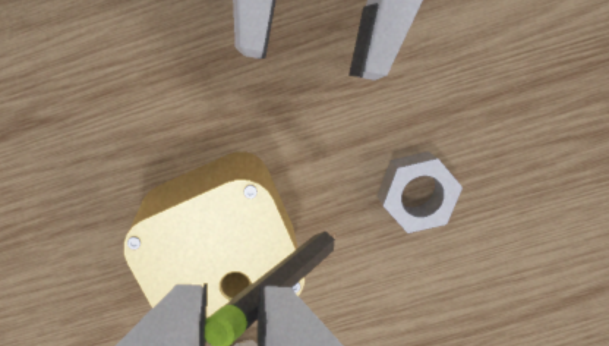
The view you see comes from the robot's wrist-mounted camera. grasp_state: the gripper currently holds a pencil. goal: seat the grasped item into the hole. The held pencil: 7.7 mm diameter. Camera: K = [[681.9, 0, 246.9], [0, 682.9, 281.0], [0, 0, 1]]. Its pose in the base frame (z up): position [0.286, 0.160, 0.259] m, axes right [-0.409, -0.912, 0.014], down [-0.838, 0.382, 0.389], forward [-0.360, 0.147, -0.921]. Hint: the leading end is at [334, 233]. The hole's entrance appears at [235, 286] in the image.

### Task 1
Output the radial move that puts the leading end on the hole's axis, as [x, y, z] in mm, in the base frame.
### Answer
[-5.7, 38.1, 0.0]
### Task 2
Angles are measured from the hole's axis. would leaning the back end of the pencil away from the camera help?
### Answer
yes
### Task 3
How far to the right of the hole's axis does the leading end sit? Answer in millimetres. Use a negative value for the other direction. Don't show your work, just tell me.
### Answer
36
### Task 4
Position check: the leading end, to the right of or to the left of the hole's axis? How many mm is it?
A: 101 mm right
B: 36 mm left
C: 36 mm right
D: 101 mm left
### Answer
C
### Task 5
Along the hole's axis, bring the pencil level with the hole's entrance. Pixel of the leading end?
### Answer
[332, 228]
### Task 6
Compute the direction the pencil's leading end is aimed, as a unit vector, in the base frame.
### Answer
[-0.22, -0.36, -0.91]
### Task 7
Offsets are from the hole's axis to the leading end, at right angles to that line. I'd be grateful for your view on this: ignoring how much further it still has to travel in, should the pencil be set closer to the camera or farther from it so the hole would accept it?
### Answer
farther
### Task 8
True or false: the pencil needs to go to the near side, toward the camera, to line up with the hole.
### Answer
False
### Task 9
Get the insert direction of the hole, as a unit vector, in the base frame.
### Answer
[0.00, 0.00, -1.00]
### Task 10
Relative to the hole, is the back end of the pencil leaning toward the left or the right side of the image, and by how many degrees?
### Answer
Toward the left side, 24 degrees
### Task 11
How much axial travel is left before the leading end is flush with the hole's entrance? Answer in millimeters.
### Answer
6 mm
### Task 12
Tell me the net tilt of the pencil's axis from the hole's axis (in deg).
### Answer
25
